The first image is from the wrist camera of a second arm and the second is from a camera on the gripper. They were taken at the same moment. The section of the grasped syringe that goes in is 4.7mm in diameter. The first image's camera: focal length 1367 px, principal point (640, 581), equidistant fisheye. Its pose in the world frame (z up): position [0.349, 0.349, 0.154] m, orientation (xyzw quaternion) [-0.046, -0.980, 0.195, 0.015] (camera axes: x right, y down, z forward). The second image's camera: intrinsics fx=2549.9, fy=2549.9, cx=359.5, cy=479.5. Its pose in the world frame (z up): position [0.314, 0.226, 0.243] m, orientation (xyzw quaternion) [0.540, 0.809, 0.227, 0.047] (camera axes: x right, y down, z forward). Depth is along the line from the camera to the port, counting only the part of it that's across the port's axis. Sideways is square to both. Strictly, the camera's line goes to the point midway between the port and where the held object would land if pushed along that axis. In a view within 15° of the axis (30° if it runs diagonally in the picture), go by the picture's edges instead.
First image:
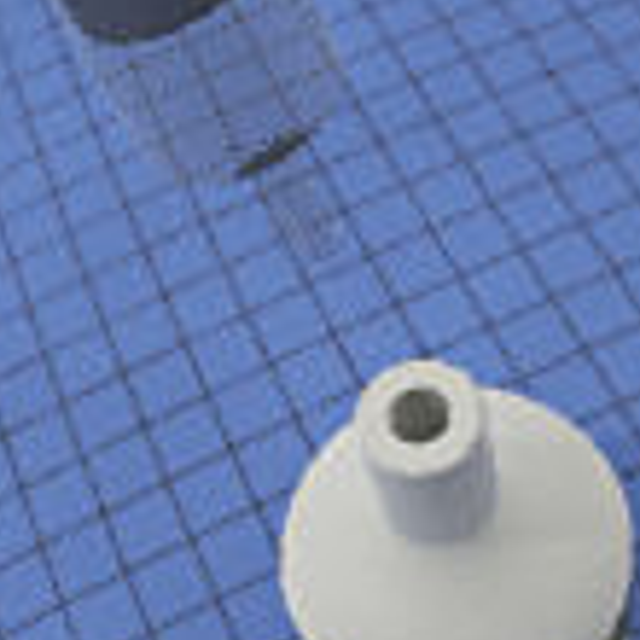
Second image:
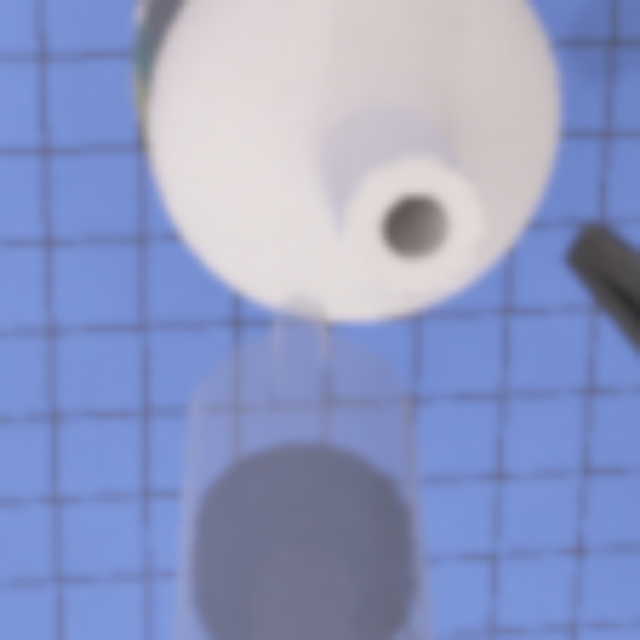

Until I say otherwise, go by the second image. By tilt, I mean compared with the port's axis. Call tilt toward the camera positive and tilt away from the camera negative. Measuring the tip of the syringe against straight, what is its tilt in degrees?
+3.2°
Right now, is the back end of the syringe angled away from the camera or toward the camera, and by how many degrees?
Away from the camera, 3.2 degrees
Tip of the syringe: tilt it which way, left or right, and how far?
10.5° to the left
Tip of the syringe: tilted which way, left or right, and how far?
10.5° to the right
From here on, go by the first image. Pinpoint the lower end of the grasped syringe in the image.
(321, 245)
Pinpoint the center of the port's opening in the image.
(419, 415)
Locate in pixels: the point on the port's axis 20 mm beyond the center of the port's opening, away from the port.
(384, 284)
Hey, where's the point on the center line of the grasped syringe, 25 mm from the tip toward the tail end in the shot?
(201, 28)
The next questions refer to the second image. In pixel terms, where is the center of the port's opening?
(415, 227)
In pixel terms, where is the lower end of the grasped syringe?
(300, 314)
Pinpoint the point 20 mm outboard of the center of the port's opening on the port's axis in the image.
(466, 315)
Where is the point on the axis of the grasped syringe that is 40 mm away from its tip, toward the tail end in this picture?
(303, 619)
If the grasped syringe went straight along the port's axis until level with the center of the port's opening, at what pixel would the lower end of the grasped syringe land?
(276, 256)
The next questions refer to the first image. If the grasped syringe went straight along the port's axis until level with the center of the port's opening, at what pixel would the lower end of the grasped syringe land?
(347, 330)
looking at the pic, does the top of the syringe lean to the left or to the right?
left
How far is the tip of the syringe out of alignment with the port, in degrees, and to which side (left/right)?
8.7 degrees, right
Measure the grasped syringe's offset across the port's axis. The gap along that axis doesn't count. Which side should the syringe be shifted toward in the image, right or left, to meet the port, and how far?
Right, 4.0 mm
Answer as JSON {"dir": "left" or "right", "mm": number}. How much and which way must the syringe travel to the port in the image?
{"dir": "right", "mm": 4.0}
